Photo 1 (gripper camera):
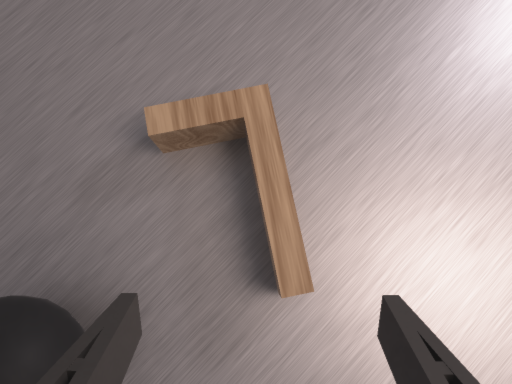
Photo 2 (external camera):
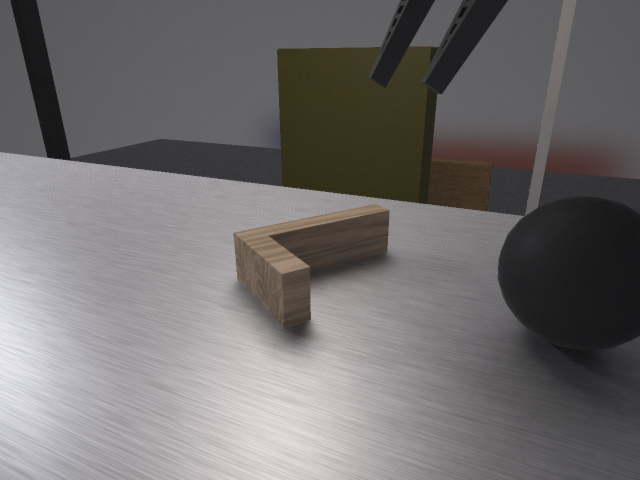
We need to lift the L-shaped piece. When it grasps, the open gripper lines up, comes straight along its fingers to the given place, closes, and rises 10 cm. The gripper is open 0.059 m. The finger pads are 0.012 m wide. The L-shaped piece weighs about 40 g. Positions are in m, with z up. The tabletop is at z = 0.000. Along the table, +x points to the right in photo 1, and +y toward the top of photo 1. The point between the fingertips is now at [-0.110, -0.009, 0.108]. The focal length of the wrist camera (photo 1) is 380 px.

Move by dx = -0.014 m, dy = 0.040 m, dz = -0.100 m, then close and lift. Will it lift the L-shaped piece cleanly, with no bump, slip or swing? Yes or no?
No
